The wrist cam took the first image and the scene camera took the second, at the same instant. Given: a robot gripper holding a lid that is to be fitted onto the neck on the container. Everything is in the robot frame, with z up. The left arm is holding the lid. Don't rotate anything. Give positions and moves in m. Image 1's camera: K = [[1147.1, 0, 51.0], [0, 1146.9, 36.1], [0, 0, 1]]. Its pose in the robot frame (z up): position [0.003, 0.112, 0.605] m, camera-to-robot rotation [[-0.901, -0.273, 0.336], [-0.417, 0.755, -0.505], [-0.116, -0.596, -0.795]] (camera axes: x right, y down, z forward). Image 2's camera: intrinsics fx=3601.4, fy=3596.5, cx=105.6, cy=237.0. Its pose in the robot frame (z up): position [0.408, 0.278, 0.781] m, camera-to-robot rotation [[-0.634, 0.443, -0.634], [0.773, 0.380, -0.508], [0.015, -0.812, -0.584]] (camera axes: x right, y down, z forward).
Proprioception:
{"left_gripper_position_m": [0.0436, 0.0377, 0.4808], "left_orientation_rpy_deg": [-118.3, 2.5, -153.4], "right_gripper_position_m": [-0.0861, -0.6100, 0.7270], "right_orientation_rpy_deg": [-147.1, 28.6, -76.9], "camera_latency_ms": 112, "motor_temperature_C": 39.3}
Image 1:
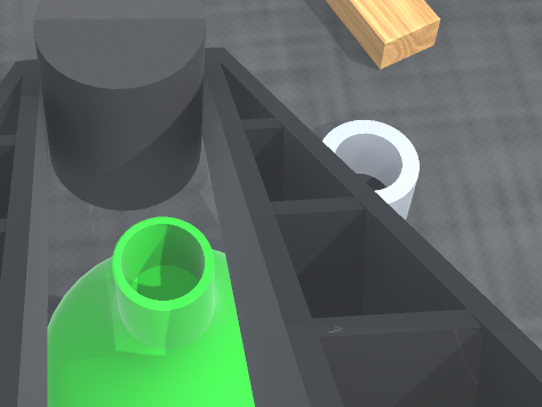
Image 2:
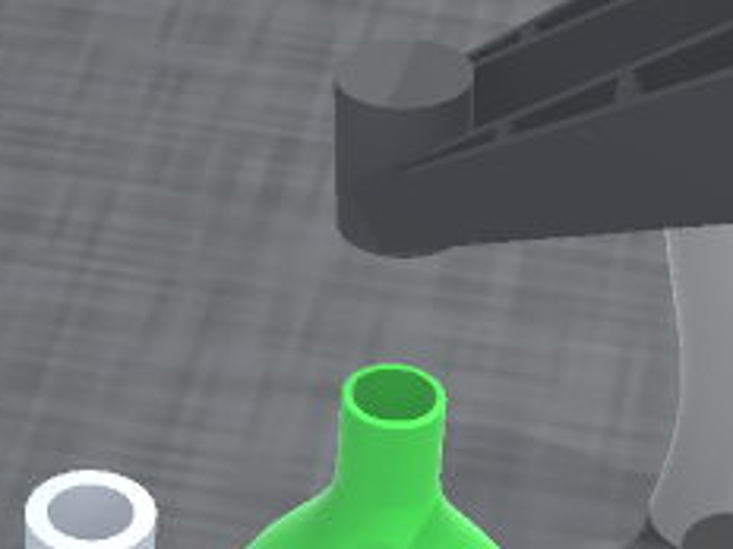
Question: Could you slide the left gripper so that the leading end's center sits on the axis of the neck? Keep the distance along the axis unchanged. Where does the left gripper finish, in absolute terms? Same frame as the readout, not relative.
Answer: [0.0403, 0.0361, 0.4808]
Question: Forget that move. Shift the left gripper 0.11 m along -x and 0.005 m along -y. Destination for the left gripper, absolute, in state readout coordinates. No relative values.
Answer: [-0.0664, 0.0327, 0.4808]
